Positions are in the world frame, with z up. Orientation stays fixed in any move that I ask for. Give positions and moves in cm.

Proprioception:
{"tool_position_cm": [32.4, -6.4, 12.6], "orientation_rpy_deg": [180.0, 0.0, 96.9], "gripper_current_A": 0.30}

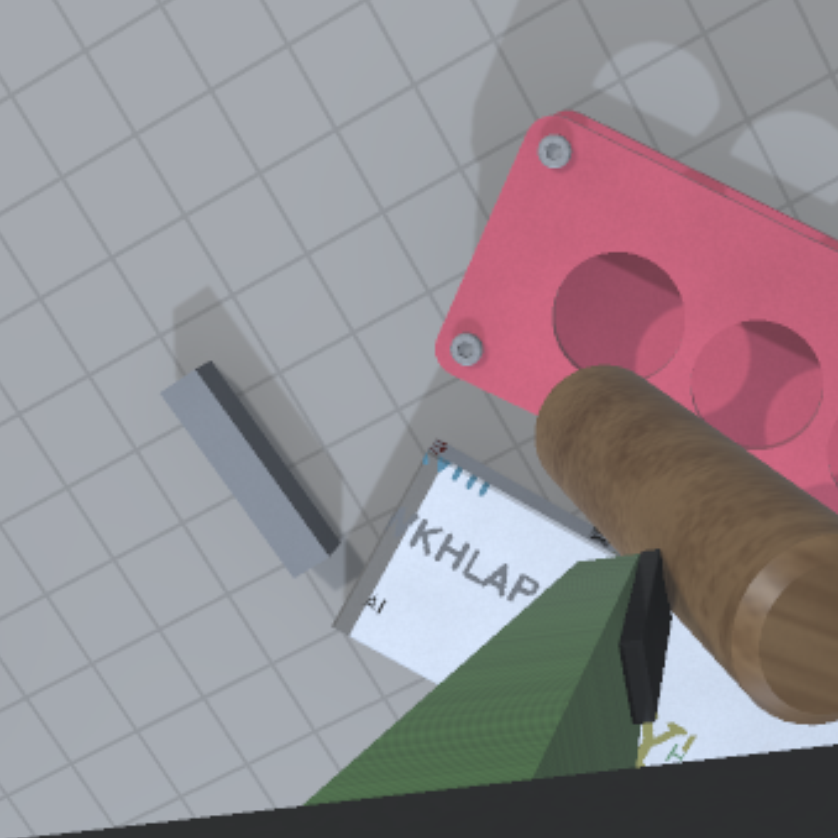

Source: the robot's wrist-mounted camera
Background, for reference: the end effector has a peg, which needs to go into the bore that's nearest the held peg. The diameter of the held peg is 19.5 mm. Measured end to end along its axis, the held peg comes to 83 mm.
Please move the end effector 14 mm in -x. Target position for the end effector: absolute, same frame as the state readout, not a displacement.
[31.0, -6.4, 12.6]
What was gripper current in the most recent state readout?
0.30 A
